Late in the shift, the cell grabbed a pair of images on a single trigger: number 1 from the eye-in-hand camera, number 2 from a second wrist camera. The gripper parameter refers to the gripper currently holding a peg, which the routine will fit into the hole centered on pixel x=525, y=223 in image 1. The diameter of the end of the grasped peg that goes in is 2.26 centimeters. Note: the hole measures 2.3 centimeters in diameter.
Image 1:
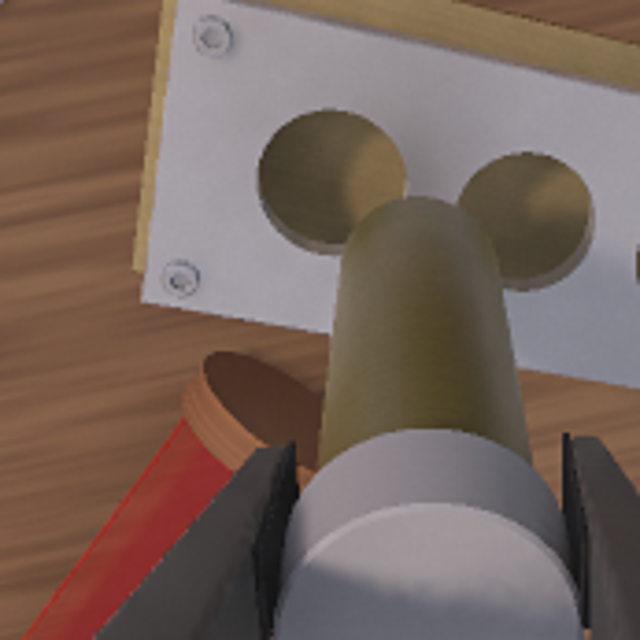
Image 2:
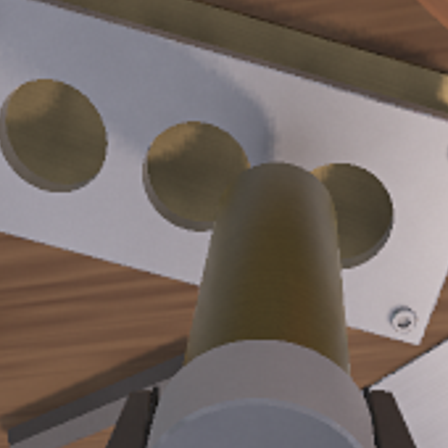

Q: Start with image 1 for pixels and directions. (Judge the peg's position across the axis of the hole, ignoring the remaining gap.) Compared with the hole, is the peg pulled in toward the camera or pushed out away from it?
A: Pulled in
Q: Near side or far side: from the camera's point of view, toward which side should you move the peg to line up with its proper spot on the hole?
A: Far side
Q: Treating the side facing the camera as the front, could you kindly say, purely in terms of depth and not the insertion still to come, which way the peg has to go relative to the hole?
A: Toward the back
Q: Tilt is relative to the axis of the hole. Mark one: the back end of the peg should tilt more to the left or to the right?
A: right
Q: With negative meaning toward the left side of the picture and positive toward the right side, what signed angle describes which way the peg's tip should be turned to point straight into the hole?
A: -3°
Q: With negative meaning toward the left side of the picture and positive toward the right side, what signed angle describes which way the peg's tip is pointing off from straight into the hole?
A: +3°
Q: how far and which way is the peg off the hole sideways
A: 17.4 mm left
